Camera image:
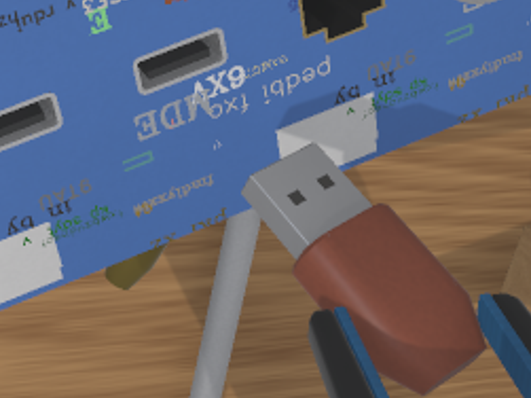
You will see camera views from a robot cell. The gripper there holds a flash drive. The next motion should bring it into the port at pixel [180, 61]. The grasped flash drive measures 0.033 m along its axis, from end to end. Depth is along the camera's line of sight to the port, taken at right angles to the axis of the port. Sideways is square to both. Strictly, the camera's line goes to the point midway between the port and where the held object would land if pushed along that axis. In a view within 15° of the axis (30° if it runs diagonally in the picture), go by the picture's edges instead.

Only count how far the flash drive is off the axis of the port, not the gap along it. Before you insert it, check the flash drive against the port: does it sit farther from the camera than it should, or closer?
Farther

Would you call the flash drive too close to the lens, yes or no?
No

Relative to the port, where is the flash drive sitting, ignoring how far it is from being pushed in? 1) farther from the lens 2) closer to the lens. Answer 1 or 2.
1

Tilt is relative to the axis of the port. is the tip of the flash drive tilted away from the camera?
no
